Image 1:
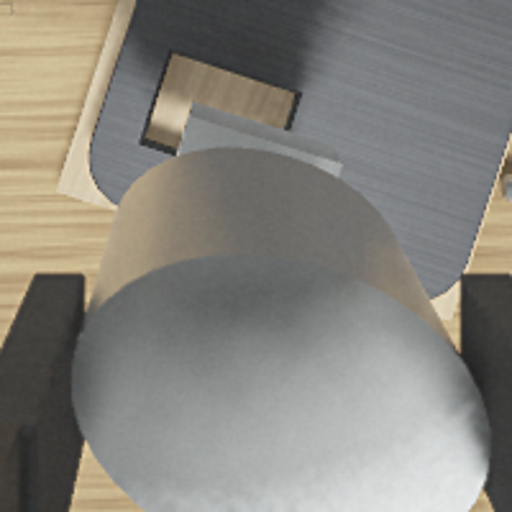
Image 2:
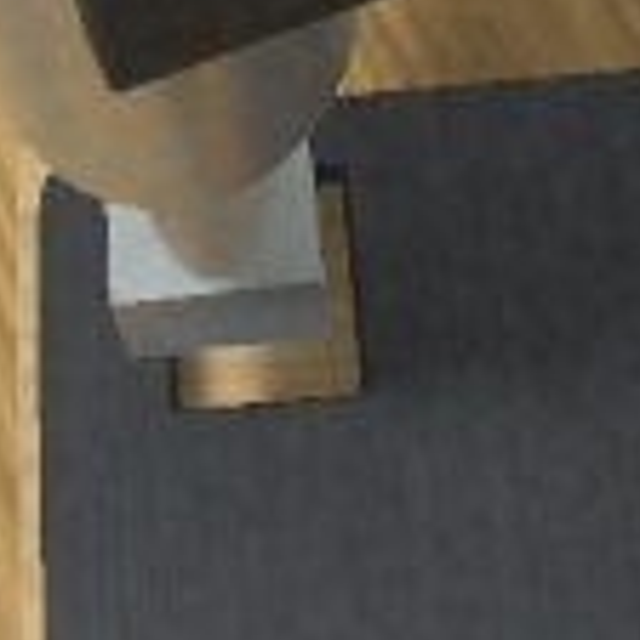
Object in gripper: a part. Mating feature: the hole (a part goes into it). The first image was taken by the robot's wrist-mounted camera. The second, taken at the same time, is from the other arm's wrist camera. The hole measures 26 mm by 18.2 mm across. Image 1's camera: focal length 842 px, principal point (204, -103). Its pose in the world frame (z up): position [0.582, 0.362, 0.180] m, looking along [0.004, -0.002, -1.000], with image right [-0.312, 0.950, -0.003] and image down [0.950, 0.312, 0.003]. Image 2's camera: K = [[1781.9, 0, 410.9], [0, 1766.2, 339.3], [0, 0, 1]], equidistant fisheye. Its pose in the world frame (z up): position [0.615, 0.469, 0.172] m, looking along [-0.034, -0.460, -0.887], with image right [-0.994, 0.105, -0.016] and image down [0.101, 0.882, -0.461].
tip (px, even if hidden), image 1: (247, 169)
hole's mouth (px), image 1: (220, 118)
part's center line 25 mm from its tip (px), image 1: (255, 226)
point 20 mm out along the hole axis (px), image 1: (222, 148)
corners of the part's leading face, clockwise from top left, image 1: (195, 102), (328, 144), (299, 236), (166, 194)
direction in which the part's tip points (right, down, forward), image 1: [0.01, -0.01, 1.00]
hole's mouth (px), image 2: (261, 284)
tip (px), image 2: (221, 231)
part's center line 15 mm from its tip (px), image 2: (201, 140)
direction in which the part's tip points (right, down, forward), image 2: [0.02, 0.46, 0.89]
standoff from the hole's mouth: 19.9 mm
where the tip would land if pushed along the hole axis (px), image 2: (243, 331)
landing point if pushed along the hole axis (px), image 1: (242, 137)
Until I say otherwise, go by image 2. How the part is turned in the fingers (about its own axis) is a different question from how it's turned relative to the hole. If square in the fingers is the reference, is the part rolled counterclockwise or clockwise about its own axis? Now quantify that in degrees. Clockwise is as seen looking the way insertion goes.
17.4° clockwise
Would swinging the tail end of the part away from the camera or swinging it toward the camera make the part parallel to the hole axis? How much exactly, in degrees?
0.1° toward
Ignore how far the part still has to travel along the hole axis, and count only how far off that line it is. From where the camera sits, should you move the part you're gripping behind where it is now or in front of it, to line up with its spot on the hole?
Behind
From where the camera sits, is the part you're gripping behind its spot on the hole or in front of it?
In front
